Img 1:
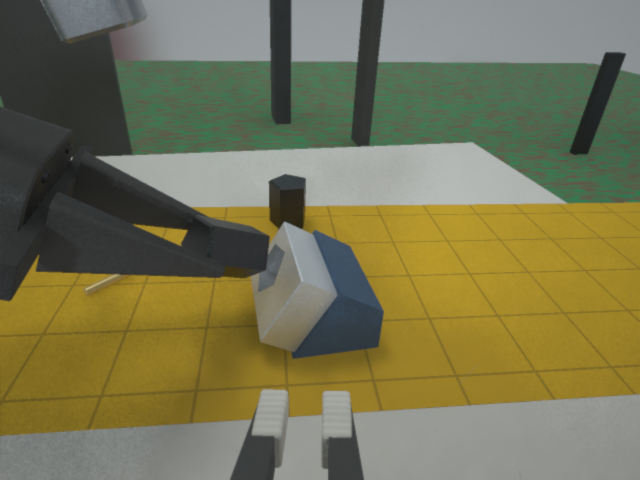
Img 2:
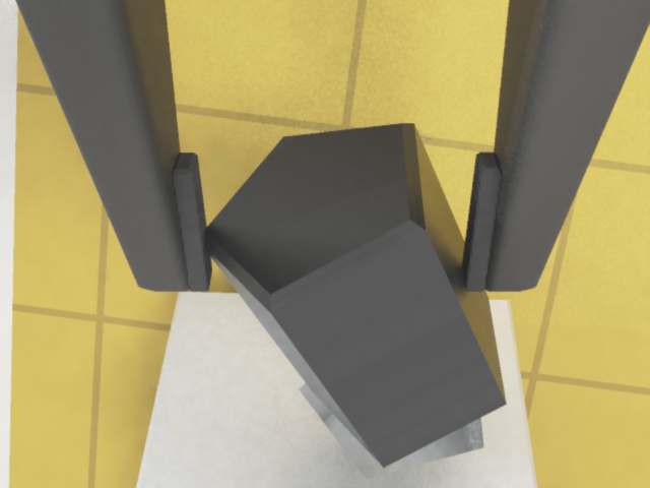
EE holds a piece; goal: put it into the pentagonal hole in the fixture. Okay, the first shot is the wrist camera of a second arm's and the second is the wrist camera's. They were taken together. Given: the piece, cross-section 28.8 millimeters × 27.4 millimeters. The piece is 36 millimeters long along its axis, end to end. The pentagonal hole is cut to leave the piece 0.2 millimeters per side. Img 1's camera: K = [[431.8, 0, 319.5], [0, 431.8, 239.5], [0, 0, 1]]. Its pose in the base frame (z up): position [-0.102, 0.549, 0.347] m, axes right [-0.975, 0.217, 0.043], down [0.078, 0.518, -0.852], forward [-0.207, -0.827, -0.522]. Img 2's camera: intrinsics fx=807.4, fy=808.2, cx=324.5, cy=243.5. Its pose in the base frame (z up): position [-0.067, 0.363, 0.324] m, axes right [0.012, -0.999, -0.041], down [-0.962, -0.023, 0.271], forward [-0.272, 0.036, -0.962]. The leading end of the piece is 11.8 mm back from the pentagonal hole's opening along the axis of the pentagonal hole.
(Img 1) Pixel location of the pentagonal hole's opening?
(270, 267)

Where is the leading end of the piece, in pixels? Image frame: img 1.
(254, 252)

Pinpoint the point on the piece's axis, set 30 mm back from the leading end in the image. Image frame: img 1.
(206, 245)

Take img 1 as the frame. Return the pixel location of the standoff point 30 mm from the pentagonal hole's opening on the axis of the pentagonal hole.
(219, 248)

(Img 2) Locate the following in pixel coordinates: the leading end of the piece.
(413, 373)

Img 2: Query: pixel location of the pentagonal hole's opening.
(397, 392)

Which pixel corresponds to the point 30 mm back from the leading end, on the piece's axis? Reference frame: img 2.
(331, 231)

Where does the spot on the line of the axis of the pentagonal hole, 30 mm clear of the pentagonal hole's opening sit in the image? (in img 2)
(410, 262)

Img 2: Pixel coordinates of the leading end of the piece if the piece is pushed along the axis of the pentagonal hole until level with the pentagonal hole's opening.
(408, 417)

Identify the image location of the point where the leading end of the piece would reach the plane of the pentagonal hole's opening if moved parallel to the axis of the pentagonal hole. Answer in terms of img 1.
(273, 260)

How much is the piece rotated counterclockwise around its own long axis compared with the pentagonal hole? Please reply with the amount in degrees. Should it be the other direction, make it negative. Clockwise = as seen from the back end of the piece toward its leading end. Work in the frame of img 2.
2

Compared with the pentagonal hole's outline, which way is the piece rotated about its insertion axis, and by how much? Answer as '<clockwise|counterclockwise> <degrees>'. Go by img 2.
counterclockwise 2

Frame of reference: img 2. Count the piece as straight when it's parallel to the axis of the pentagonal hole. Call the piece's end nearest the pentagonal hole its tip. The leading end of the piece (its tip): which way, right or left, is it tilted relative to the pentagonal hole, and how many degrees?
Right, 22°

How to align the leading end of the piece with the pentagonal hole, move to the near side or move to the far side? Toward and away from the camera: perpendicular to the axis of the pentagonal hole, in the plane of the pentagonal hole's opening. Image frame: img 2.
Far side

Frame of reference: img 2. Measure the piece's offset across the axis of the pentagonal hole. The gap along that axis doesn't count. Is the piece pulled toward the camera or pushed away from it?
pulled
